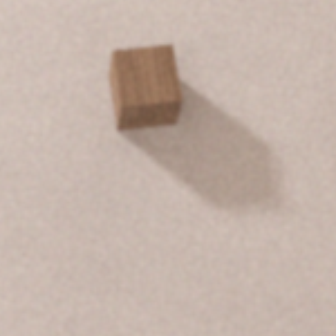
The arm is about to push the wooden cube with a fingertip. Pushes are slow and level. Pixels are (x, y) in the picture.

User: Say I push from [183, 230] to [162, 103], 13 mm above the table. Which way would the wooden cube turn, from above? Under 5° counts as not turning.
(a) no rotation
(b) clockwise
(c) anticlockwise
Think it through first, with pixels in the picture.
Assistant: In the picture, it goes mostly up.
The center of mass is at [144, 87].
The push's line passes right of the center of mass.
Pushing up, right of the center of mass, turns it counterclockwise.
Answer: c
